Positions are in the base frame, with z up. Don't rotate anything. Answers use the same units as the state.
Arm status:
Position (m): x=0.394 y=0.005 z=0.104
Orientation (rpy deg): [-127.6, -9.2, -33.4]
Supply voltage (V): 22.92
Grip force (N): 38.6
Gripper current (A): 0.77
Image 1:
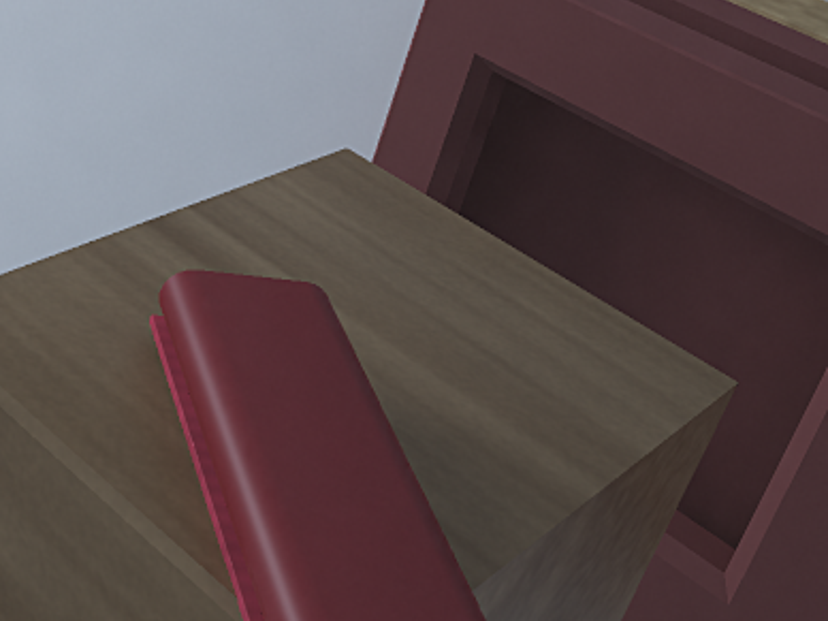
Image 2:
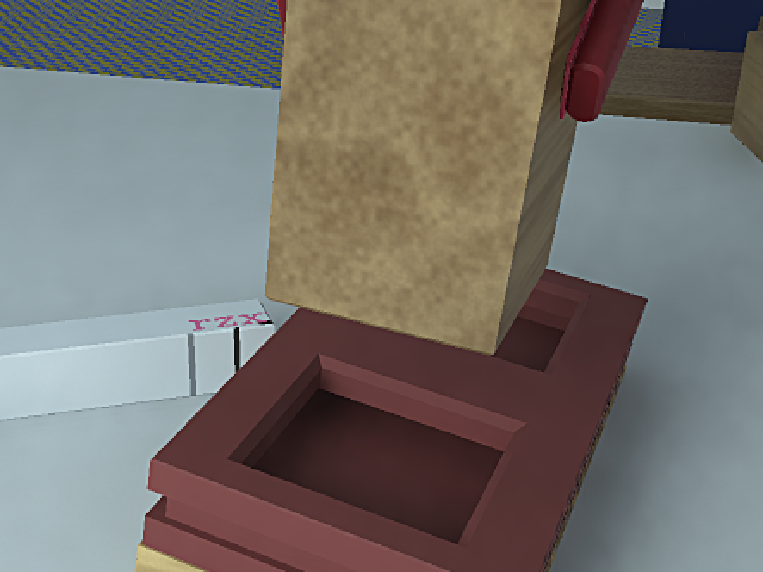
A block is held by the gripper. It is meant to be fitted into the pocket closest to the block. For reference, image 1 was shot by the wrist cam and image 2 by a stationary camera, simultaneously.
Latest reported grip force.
38.6 N
